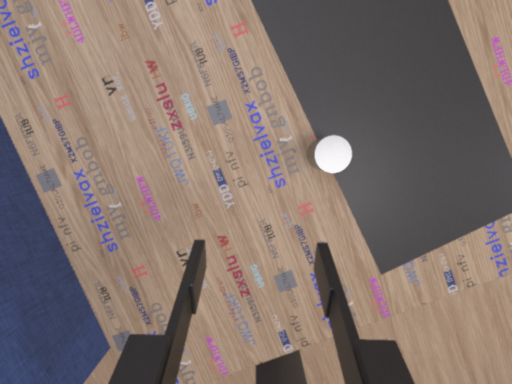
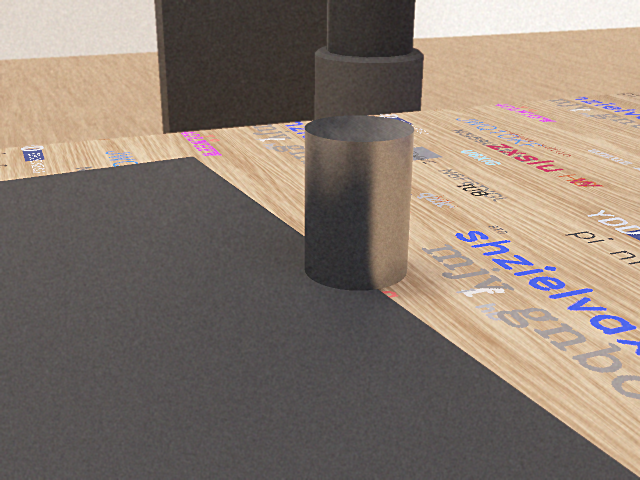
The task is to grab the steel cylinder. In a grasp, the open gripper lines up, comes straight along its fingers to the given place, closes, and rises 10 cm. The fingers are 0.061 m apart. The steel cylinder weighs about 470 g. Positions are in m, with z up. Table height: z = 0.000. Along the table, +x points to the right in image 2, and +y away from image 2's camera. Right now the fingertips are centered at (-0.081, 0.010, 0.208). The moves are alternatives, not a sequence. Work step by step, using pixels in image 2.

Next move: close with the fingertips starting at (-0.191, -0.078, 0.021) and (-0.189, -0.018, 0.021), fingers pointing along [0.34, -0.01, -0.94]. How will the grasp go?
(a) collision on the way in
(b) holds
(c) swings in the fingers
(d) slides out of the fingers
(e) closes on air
Open fingertips: (256, 245) and (273, 187)
Their height above the table: 0.021 m
Way in: clear.
Between the pads: nothing. They close 0.006 m to the side of it.
Answer: e

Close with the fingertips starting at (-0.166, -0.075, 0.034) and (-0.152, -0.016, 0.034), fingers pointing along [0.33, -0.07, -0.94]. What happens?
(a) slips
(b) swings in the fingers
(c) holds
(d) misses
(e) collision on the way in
Open fingertips: (335, 206) and (366, 156)
Their height above the table: 0.034 m
Way in: clear.
The fingers overlap it by 0.024 m from their tips.
Width at the pads: 0.037 m
Once gripped, the pads press on it head-on.
Weight: about 470 g
Center of mass: (357, 200)
The pads can hold that.
Answer: c

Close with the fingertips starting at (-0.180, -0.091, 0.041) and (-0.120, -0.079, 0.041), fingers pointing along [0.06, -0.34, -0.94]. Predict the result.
Open fingertips: (289, 202) and (480, 191)
Their height above the table: 0.041 m
Way in: clear.
Between the pads: nothing. They close 0.004 m to the side of it.
Answer: The fingers miss it, and close on air.

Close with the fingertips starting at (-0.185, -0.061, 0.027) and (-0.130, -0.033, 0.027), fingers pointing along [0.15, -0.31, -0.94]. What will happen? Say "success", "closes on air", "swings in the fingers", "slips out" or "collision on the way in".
Open fingertips: (278, 212) and (426, 188)
Their height above the table: 0.027 m
Way in: clear.
The fingers overlap it by 0.031 m from their tips.
Width at the pads: 0.037 m
Once gripped, the pads press on it head-on.
Weight: about 470 g
Center of mass: (357, 200)
The pads can hold that.
Answer: success

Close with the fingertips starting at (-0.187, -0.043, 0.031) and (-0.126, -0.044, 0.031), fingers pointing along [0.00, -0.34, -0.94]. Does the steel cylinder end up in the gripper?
Open fingertips: (276, 185) and (444, 186)
Their height above the table: 0.031 m
Way in: clear.
The fingers overlap it by 0.026 m from their tips.
Width at the pads: 0.037 m
Once gripped, the pads press on it head-on.
Weight: about 470 g
Center of mass: (357, 200)
The pads can hold that.
Answer: Yes.
